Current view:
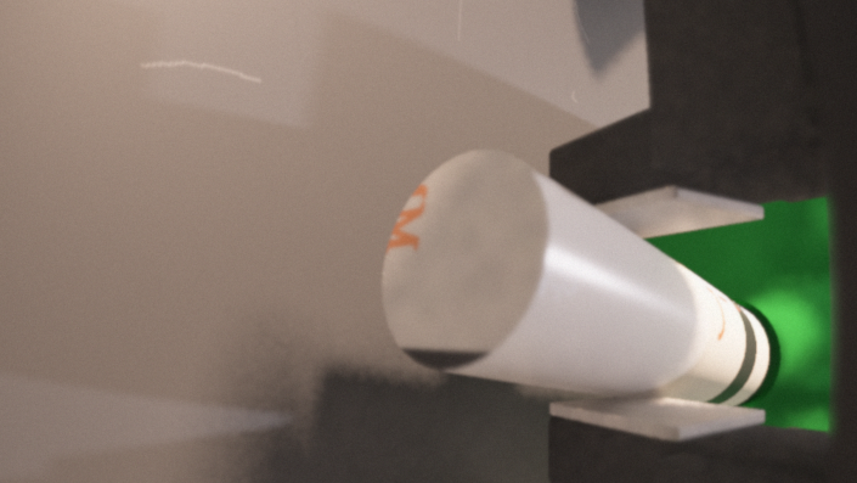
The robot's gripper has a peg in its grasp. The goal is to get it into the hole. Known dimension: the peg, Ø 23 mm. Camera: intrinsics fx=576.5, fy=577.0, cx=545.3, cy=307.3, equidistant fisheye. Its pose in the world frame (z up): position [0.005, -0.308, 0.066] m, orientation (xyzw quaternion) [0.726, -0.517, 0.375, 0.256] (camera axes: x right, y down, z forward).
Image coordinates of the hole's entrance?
(724, 356)
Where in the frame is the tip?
(717, 356)
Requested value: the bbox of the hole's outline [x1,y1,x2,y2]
[677, 304, 775, 408]
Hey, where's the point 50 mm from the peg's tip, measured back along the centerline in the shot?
(604, 312)
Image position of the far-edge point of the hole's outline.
(677, 357)
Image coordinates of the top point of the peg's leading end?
(717, 304)
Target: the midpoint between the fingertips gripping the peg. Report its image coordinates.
(595, 316)
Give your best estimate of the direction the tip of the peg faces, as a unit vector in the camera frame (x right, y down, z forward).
[0.58, 0.20, 0.79]
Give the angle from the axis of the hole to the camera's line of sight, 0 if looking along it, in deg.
18°
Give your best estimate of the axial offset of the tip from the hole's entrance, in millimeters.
8.3 mm
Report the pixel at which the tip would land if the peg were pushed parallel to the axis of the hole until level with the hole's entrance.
(728, 355)
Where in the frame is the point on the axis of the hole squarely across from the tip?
(713, 356)
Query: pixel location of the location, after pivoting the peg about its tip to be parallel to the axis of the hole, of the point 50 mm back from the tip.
(600, 359)
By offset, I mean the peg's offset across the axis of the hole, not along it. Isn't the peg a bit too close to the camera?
Yes
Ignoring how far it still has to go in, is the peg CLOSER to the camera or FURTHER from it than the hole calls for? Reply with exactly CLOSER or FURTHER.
CLOSER
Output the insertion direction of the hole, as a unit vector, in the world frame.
[0.27, -0.96, 0.00]
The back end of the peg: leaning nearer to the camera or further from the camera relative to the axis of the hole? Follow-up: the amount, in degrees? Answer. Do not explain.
Nearer, 1°
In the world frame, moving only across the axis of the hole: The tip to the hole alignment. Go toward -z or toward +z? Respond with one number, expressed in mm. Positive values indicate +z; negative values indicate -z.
-1.0
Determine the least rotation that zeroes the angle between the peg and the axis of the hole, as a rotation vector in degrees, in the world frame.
[0, 0, 8]
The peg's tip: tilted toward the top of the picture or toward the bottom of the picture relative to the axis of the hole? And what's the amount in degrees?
Down, 8°
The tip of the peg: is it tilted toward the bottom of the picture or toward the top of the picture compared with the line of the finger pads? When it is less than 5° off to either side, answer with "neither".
Down
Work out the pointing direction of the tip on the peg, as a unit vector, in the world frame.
[0.14, -0.99, 0.00]
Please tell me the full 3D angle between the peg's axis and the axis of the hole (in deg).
8°
